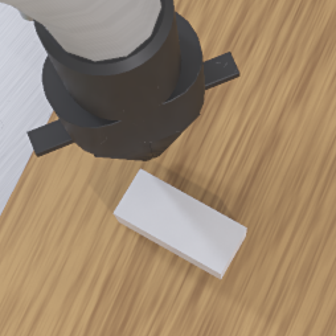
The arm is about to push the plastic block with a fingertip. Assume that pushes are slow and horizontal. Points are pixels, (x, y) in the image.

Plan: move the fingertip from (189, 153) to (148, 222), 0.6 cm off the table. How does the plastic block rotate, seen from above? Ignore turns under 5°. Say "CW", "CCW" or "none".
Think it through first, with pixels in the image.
In the image, it goes mostly down.
The center of mass is at (181, 224).
The push's line passes left of the center of mass.
Pushing down, left of the center of mass, turns it counterclockwise.
Answer: CCW
